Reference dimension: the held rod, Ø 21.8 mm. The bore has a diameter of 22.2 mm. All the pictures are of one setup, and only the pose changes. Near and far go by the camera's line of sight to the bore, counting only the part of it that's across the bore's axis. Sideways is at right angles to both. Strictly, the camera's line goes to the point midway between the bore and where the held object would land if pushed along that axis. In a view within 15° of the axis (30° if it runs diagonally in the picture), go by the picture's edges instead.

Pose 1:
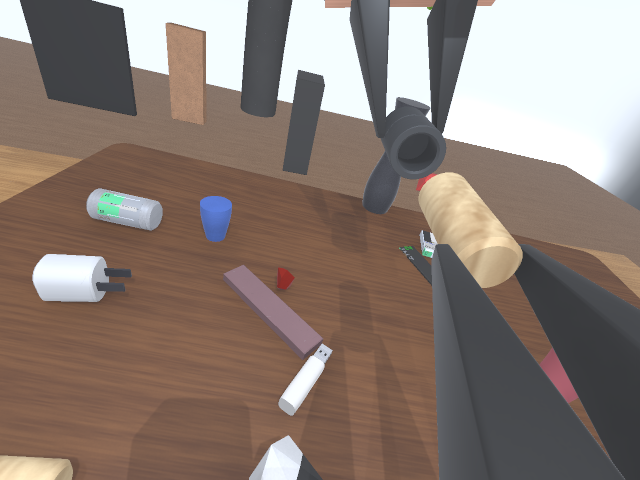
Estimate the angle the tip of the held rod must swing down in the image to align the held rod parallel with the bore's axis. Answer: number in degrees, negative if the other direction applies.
0
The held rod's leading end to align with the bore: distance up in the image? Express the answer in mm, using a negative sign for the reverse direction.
0.0
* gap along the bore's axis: 47.8 mm

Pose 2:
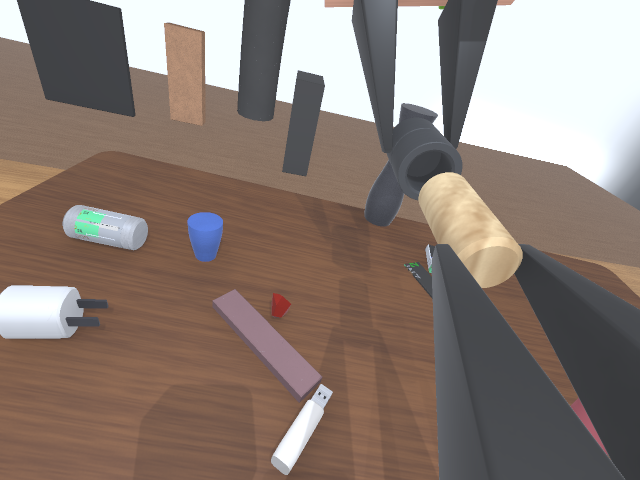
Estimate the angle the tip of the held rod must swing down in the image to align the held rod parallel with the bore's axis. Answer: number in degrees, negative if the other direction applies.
0
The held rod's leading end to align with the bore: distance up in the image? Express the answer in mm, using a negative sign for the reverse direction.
0.0
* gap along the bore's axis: 21.2 mm

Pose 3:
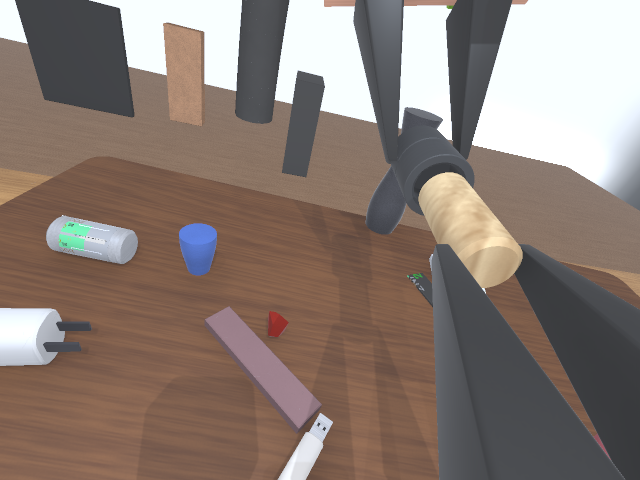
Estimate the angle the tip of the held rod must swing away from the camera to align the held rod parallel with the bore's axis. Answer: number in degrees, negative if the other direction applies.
0
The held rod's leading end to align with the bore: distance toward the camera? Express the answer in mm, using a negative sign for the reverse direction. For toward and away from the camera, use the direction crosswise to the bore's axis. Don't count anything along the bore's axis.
0.0
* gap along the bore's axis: 5.3 mm
